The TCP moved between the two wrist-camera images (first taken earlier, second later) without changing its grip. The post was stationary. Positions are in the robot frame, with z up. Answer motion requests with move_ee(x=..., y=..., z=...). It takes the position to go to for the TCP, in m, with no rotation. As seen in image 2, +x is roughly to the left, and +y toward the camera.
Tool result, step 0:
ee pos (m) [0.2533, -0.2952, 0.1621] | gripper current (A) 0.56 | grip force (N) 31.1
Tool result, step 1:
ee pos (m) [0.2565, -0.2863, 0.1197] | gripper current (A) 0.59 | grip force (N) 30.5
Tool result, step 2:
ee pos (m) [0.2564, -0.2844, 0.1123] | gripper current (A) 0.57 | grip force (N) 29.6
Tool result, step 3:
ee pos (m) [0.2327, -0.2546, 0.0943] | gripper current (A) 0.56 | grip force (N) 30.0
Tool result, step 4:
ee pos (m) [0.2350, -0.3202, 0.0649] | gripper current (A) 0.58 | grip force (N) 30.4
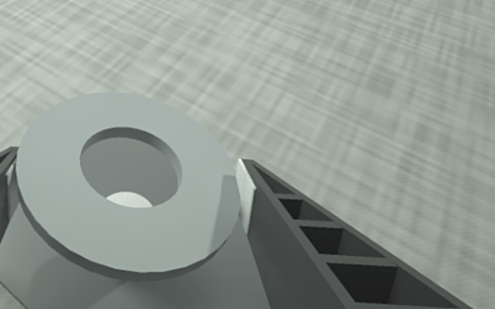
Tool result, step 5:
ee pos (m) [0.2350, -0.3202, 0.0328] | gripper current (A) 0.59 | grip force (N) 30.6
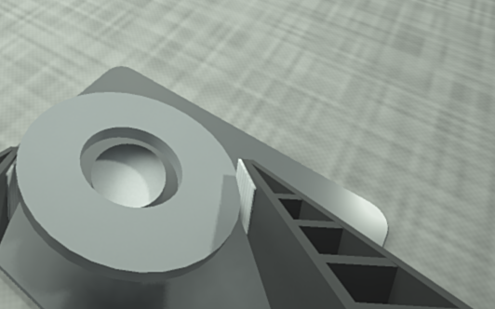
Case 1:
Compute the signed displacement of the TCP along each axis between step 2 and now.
[-0.0214, -0.0358, -0.0795]
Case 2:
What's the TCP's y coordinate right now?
-0.3202
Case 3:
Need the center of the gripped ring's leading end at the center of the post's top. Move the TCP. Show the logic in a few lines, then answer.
Now at [0.2350, -0.3202, 0.0328]
Move by [-0.0005, -0.0045, -0.0074]
x: 0.2350 - 0.0005 = 0.2345
y: -0.3202 - 0.0045 = -0.3247
z: 0.0328 - 0.0074 = 0.0254
Final answer: move_ee(x=0.2345, y=-0.3247, z=0.0254)
